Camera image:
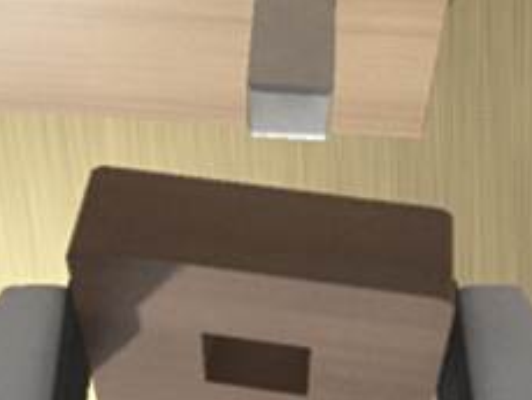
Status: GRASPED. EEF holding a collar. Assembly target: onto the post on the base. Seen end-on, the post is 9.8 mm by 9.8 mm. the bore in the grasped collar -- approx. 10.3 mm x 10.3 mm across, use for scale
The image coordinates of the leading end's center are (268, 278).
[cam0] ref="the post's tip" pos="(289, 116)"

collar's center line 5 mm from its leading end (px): (261, 326)
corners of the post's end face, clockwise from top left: (252, 91), (328, 96), (324, 140), (251, 135)
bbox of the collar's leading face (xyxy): [89, 161, 456, 377]
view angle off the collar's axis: 62°
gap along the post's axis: 18 mm
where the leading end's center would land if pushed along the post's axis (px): (278, 125)
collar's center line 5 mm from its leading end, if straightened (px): (265, 327)
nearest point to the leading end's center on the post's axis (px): (280, 269)
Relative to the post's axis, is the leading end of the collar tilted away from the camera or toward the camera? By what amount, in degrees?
1° away
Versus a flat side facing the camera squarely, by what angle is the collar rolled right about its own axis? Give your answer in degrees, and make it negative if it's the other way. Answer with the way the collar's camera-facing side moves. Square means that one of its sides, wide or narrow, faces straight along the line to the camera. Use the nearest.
-4
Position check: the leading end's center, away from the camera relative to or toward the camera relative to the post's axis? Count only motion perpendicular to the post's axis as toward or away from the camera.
away
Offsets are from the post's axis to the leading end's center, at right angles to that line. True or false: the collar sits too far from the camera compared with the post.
True
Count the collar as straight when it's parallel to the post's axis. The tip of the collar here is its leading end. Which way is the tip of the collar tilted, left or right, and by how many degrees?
Right, 4 degrees
